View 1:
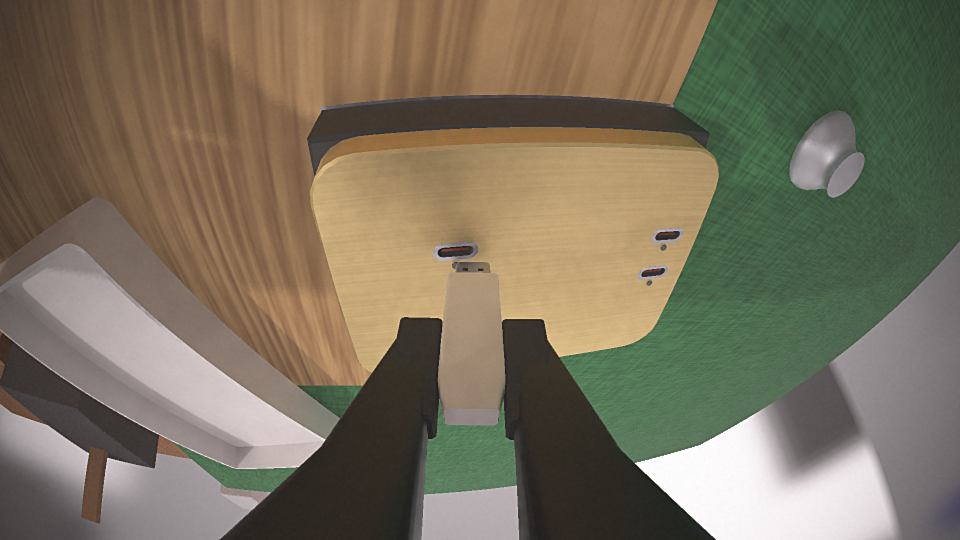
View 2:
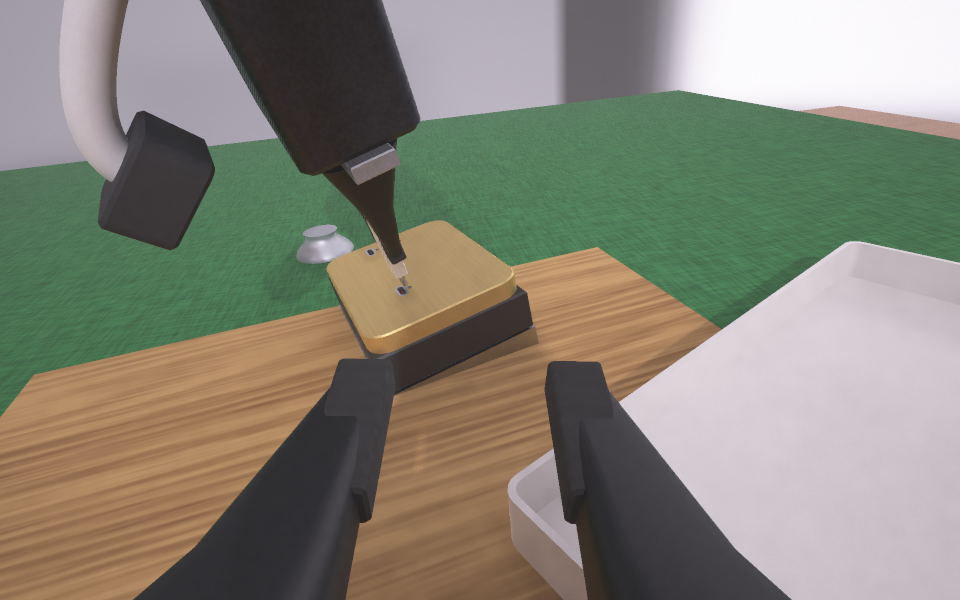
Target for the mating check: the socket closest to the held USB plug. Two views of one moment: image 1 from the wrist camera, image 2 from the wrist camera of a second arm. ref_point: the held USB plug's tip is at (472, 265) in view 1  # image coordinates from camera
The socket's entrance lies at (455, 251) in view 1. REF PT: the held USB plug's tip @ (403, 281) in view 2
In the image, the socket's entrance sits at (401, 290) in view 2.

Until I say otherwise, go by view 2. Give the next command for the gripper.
Tilt the held USB plug's back end 5° right and 10° farther from the camera, pivoting on its tip. Shift the held USB plug 0.0023 m left and 0.0044 m closer to the camera. Then push it straight in.
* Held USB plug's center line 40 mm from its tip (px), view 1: (471, 403)
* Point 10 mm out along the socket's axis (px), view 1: (461, 279)
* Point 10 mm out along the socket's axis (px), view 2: (395, 273)
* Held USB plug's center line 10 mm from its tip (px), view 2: (396, 266)
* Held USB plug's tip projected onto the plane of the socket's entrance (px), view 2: (404, 285)
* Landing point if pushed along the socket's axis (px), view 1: (471, 259)

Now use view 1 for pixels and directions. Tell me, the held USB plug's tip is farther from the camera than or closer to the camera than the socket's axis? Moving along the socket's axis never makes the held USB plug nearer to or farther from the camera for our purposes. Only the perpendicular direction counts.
Farther

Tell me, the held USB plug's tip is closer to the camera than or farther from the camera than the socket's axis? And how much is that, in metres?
Farther, 0.0037 m
